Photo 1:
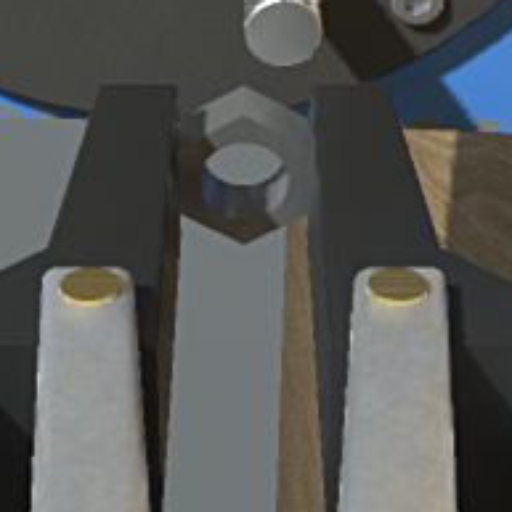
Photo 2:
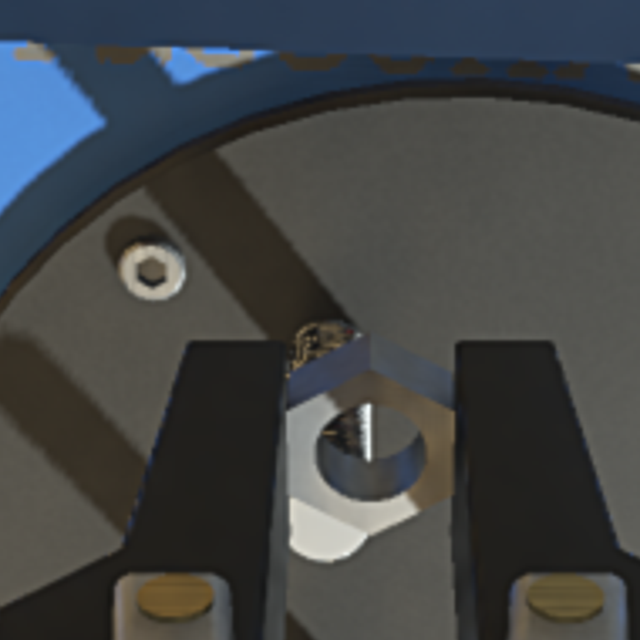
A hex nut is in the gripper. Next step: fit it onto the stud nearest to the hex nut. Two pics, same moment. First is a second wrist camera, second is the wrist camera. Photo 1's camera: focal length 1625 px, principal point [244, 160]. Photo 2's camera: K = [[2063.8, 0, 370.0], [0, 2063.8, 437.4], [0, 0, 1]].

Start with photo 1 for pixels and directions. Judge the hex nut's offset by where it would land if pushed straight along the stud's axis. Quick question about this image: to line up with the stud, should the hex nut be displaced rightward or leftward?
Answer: It should be displaced rightward.

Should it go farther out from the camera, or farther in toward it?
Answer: Farther in toward the camera, 11.7 mm.

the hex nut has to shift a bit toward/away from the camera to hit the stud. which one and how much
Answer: toward, 11.7 mm

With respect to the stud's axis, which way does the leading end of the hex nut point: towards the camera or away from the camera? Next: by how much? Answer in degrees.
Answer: 0°
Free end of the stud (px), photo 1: [283, 33]
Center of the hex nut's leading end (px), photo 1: [244, 148]
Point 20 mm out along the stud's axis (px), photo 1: [288, 127]
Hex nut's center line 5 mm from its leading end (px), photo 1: [244, 172]
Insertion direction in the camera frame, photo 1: [0.00, -0.49, 0.87]
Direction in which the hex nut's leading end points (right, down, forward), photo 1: [0.00, -0.49, 0.87]
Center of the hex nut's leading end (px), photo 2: [370, 412]
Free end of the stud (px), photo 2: [323, 523]
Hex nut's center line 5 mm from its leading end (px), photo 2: [370, 442]
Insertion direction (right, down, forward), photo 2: [0.00, -0.49, 0.87]
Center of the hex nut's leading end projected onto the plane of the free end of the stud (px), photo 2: [370, 398]
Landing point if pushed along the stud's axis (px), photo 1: [244, 138]
